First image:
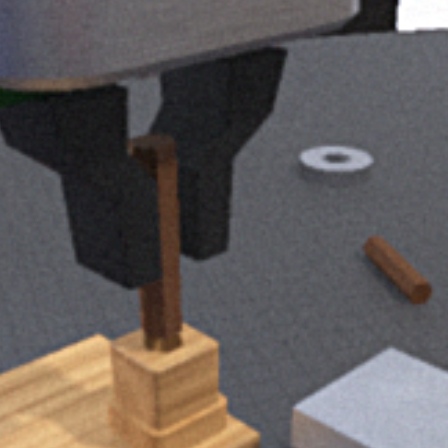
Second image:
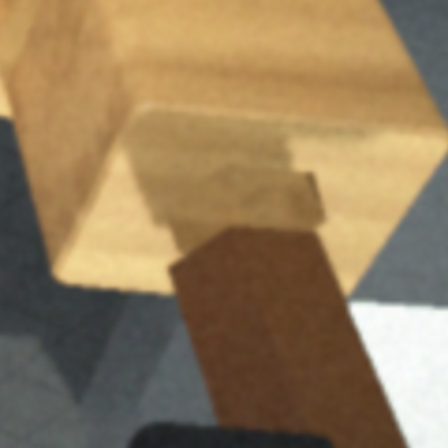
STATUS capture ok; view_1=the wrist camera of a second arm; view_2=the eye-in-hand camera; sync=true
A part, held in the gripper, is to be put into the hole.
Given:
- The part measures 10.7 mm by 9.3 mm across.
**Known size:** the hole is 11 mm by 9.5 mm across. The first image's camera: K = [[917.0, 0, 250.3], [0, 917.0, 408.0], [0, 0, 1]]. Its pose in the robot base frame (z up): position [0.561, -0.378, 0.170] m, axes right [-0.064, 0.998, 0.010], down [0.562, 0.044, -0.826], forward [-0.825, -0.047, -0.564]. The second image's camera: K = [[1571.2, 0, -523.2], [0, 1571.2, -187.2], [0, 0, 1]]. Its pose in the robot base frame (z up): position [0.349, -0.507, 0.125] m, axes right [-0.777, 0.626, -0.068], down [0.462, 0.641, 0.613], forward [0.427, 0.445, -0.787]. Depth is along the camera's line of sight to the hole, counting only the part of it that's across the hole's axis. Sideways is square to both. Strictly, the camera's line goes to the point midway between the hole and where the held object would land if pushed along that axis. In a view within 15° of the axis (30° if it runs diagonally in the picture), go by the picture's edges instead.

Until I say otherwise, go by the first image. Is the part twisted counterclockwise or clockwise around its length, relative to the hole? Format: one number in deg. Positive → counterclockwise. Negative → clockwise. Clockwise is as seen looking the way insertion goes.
2
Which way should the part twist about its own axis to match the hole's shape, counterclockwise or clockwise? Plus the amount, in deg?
Clockwise, 2°
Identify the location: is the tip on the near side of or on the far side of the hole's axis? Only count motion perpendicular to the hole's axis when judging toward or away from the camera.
Near side
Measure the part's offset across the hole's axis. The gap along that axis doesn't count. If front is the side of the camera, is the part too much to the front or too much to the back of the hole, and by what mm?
Too much to the front, 0.9 mm.
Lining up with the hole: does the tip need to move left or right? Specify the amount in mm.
Right, 0.3 mm
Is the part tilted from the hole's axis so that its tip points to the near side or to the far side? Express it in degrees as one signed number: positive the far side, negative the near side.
0
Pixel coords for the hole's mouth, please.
x=163, y=342
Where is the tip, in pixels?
x=161, y=328
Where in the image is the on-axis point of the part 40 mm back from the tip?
x=153, y=169
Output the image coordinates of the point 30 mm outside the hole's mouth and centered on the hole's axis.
x=157, y=228
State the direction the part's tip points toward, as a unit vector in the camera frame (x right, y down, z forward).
[-0.01, 0.83, 0.56]
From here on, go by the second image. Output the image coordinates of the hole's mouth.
x=244, y=214
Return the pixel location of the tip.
x=249, y=273
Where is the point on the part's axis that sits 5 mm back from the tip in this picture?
x=275, y=341
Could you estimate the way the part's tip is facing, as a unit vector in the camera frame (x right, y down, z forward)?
[0.07, -0.61, 0.79]
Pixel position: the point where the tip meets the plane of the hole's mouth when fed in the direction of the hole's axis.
x=228, y=218
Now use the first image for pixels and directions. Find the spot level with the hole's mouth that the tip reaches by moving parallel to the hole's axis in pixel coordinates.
x=162, y=344
